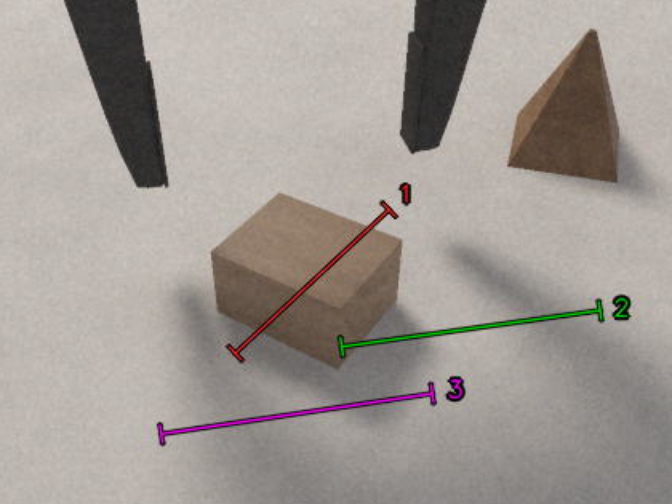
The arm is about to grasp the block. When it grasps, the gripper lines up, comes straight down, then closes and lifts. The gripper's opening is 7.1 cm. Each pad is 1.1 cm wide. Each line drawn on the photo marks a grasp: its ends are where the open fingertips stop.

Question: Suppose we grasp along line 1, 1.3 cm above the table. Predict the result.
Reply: It's held firmly, and lifts cleanly.
